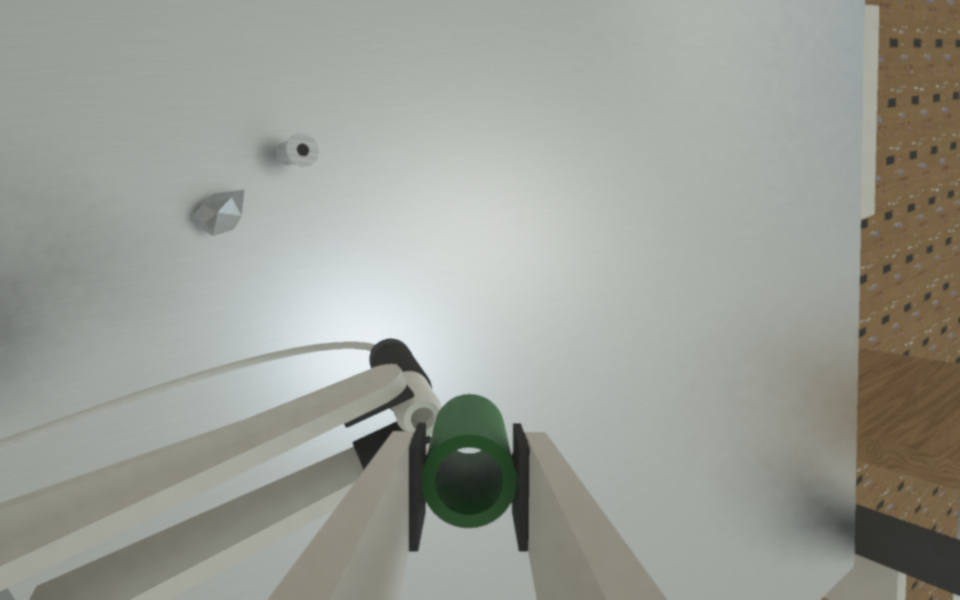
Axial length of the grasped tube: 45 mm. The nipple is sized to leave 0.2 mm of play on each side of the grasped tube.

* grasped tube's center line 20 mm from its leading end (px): (469, 448)
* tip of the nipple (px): (422, 419)

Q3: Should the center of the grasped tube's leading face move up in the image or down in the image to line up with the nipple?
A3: up

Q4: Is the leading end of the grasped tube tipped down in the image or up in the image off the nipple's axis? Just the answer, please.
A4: down

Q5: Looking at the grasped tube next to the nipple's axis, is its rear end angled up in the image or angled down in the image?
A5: up
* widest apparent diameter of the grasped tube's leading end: 70 px
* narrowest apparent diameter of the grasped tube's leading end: 69 px

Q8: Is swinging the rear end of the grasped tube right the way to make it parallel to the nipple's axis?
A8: yes

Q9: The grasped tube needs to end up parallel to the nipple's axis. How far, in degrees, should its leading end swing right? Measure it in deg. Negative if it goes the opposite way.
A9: -15
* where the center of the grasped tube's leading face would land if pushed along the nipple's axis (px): (465, 422)
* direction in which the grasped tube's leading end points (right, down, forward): [-0.02, -0.05, 1.00]
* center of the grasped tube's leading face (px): (469, 428)
